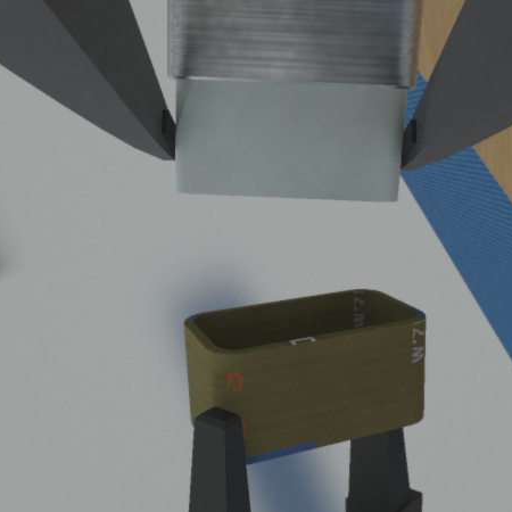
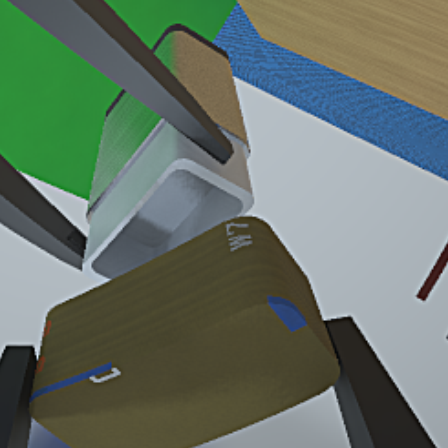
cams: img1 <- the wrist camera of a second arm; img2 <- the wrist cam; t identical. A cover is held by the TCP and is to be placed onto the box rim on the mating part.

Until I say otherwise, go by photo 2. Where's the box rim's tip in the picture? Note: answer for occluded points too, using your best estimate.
(164, 238)

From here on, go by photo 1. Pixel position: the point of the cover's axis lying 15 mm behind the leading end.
(305, 372)

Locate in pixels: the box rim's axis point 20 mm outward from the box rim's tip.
(282, 270)

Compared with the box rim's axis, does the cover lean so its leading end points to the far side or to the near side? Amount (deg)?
0°

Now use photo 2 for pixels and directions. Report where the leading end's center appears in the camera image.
(177, 309)

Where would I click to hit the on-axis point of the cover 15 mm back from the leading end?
(180, 356)

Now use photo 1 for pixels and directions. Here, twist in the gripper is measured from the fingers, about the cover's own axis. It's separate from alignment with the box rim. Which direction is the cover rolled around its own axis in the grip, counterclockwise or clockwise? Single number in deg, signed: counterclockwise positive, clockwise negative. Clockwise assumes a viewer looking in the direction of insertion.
+29

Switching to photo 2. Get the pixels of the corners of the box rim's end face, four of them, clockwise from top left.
(179, 153), (260, 198), (151, 307), (76, 271)

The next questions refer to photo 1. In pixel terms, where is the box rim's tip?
(286, 190)

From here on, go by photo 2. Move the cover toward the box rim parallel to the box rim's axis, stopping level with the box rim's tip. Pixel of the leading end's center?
(176, 224)

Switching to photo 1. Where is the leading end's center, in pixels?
(304, 316)

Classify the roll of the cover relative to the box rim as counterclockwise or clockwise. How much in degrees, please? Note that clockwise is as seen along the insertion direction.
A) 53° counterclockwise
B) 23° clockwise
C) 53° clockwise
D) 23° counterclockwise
B

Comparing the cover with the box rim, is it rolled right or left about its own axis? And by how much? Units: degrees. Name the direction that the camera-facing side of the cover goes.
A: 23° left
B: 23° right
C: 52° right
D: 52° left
B

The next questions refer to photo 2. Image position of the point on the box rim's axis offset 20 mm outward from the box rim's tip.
(163, 289)

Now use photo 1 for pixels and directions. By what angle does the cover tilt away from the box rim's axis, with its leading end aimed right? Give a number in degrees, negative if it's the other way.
-4

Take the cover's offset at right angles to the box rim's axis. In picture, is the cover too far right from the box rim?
Yes

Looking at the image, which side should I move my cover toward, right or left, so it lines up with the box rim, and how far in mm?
Left, 6.0 mm

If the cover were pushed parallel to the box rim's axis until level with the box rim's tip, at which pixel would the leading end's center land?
(311, 191)

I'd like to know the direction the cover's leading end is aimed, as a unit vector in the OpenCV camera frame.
[-0.03, -0.97, -0.26]

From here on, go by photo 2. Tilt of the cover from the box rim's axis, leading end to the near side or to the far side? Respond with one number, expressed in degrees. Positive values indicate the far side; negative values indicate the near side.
+3
